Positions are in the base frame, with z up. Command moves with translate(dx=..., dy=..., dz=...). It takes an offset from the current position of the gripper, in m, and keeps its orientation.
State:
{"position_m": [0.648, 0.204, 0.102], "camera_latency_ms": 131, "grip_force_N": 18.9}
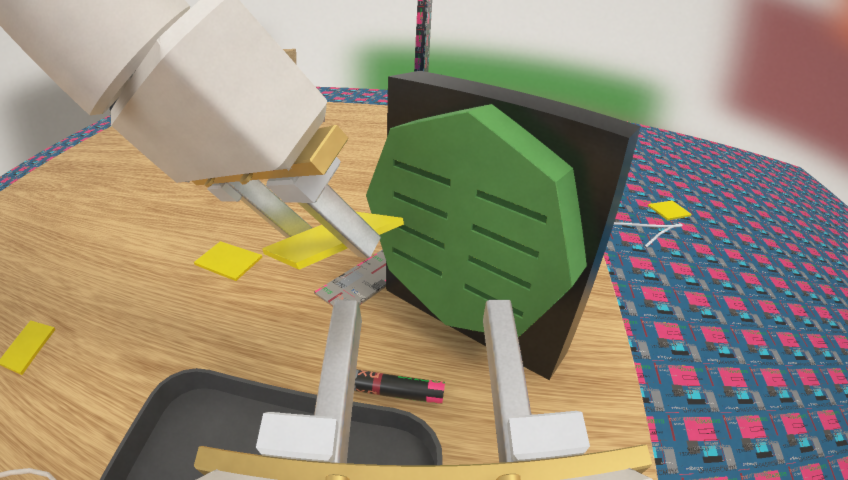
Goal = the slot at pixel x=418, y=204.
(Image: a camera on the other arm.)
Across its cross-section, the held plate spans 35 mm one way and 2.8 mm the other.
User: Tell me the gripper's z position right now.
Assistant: 0.102
